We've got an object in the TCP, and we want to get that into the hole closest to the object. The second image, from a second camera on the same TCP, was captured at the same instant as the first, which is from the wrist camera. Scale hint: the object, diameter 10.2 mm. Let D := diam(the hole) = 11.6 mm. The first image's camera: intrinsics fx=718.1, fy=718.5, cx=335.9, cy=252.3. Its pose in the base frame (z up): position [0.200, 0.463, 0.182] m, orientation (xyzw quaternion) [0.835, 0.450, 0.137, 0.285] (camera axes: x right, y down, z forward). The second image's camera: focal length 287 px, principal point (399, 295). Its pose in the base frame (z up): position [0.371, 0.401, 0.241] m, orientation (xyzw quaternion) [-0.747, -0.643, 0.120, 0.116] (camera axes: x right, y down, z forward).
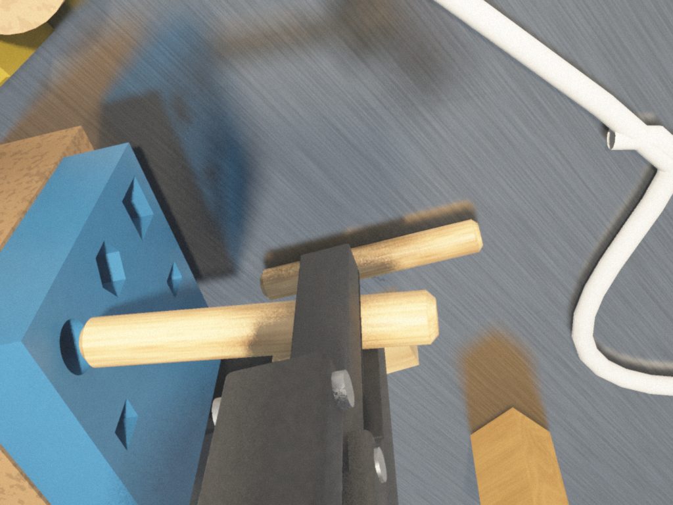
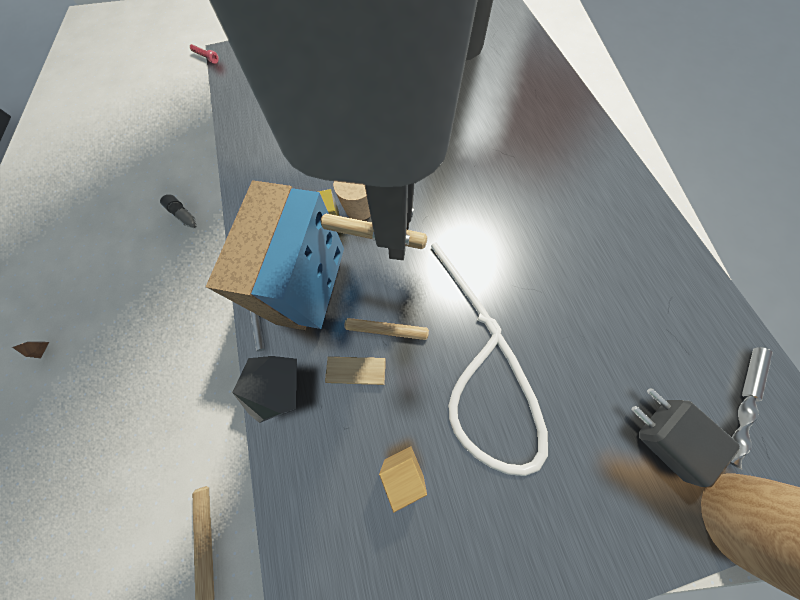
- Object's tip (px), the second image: (323, 221)
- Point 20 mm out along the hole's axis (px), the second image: (348, 224)
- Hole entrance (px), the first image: (76, 346)
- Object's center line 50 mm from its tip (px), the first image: (330, 324)
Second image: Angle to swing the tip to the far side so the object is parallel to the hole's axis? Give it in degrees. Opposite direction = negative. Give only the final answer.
-5
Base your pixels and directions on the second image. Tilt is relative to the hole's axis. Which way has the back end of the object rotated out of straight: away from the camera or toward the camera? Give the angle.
Toward the camera, 5°
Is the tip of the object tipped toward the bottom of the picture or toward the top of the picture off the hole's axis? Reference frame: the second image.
Up
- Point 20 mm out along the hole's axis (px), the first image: (167, 330)
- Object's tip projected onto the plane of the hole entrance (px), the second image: (319, 220)
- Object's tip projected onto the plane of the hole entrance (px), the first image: (76, 344)
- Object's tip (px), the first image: (87, 342)
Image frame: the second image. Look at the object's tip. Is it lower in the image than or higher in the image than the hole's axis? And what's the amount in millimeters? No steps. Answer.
0 mm
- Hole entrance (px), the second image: (319, 220)
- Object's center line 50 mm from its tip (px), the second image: (395, 235)
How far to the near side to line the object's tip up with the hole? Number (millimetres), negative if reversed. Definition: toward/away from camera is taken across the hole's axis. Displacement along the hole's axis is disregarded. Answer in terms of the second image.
0
